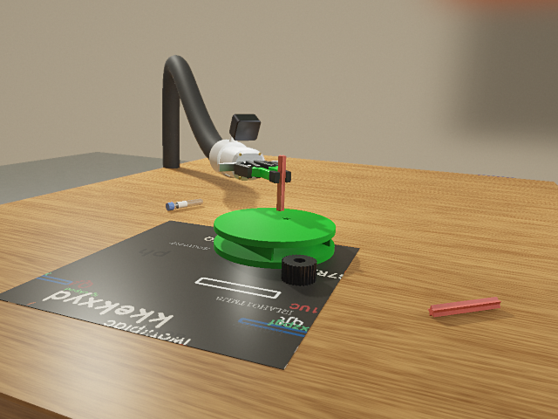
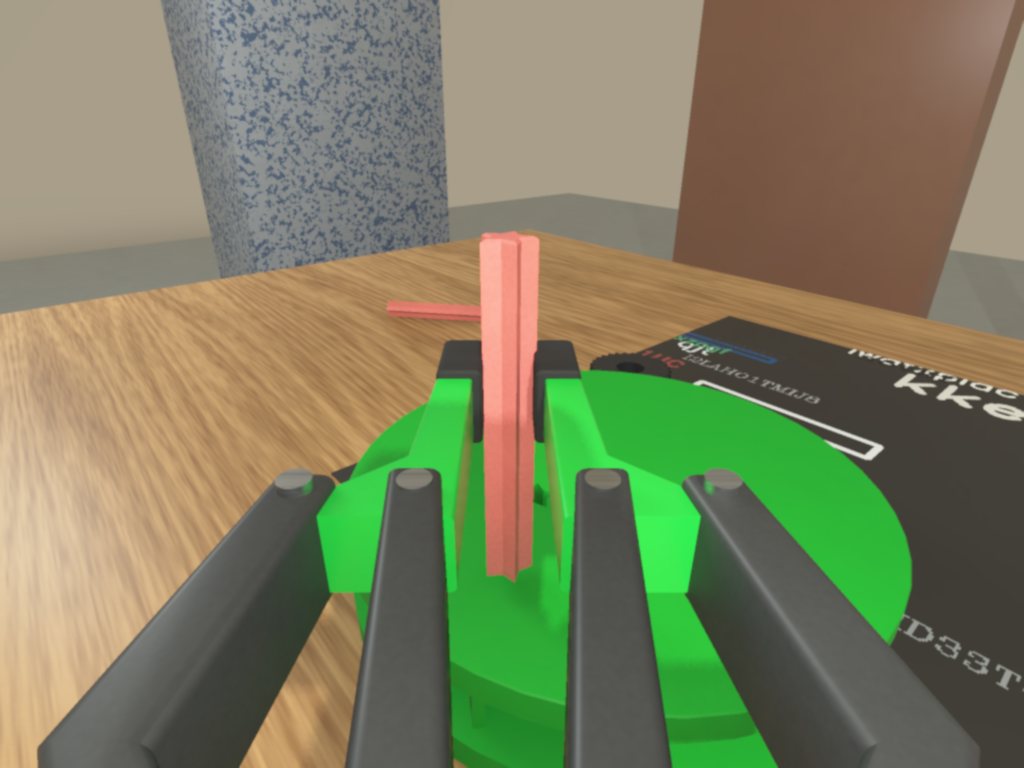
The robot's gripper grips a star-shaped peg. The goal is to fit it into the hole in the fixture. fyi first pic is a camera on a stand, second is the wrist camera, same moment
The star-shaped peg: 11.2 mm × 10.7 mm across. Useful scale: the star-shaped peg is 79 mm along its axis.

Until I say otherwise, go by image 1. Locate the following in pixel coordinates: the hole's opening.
(286, 218)

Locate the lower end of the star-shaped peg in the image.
(279, 210)

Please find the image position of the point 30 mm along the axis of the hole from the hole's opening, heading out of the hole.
(287, 197)

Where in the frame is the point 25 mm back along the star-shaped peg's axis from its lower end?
(280, 193)

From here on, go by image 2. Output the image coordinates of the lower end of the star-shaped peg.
(507, 567)

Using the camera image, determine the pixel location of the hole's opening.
(535, 495)

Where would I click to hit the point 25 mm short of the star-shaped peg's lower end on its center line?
(507, 480)

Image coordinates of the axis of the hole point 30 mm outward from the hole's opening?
(537, 404)

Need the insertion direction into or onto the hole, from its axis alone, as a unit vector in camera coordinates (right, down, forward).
[0.00, 0.90, 0.43]

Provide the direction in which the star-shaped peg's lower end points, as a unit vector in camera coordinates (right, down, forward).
[0.00, 0.90, 0.43]

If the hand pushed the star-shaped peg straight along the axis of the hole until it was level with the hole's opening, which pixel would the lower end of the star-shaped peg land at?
(507, 575)

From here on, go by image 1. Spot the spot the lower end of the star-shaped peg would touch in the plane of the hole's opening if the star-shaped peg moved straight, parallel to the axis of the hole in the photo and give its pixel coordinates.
(279, 212)

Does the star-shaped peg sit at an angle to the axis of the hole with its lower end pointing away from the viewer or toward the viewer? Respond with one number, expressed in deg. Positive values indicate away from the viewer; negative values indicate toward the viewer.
0

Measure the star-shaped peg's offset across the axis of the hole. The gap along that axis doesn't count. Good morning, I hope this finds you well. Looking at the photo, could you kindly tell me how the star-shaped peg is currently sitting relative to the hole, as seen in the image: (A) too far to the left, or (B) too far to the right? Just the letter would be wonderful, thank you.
A

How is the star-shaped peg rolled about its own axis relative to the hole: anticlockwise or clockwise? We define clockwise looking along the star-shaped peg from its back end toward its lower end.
clockwise

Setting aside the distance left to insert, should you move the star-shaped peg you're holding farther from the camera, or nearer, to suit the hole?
Nearer

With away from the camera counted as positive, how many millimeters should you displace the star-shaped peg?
-32.3 mm

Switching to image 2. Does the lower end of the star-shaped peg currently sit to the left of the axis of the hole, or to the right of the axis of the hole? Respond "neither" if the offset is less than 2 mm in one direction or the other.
left

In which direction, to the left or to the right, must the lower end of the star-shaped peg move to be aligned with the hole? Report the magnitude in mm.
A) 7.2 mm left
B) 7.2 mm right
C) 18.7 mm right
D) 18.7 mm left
B

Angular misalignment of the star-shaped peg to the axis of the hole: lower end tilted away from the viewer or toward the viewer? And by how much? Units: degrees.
0 degrees
